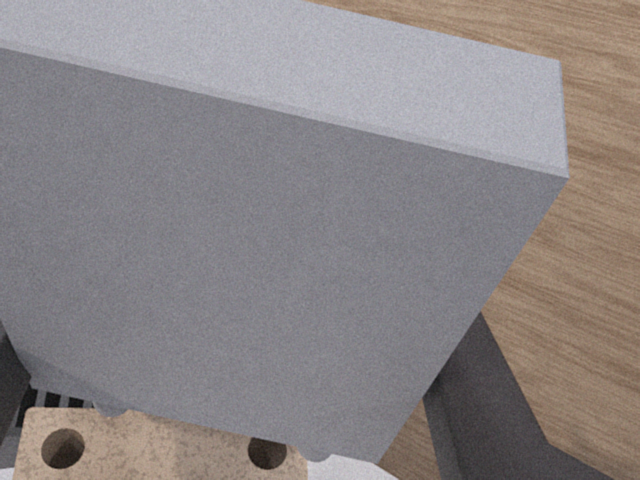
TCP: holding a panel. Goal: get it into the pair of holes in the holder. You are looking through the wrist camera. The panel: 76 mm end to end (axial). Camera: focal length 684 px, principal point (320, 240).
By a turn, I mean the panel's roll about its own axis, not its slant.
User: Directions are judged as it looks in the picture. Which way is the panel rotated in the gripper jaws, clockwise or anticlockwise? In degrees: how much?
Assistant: 12° clockwise

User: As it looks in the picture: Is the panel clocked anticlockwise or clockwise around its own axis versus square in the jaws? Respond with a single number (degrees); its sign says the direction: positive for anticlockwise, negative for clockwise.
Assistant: -12
